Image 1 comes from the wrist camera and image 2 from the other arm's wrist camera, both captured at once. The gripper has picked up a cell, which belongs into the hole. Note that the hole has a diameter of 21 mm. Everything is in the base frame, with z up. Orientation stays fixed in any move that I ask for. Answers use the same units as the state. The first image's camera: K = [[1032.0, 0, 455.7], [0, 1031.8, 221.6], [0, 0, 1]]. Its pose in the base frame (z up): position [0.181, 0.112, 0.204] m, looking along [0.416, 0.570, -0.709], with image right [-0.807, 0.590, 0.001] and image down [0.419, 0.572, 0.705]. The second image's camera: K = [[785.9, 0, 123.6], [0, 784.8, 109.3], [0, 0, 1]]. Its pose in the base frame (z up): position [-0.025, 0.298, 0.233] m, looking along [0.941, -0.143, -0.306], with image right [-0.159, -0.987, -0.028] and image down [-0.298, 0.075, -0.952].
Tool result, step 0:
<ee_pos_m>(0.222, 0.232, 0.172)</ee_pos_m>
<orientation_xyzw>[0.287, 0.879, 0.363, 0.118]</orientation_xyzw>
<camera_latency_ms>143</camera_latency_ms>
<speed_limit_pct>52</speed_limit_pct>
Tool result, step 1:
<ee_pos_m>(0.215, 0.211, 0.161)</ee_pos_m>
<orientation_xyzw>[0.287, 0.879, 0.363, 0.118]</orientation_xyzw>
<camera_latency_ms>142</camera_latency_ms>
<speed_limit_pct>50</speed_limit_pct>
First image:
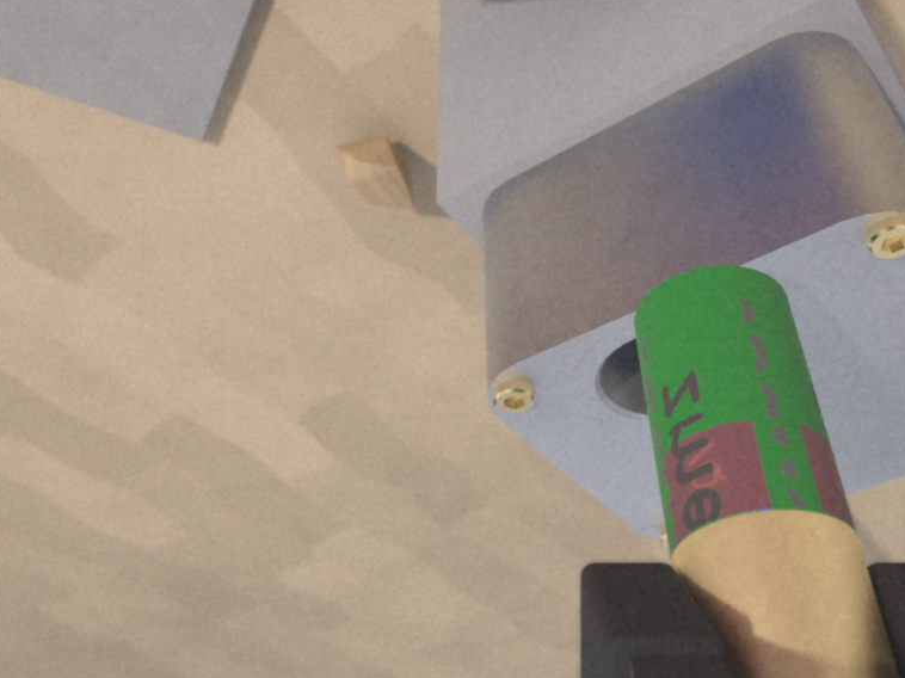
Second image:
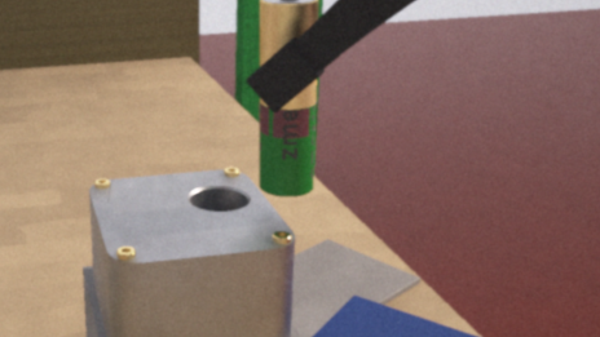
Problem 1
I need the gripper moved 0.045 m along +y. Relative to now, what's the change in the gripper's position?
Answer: (0.000, 0.045, 0.000)

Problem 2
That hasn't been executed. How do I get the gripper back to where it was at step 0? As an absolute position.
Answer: (0.222, 0.232, 0.172)

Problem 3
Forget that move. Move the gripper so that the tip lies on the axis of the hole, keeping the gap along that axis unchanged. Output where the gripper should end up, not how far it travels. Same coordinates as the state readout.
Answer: (0.229, 0.231, 0.161)
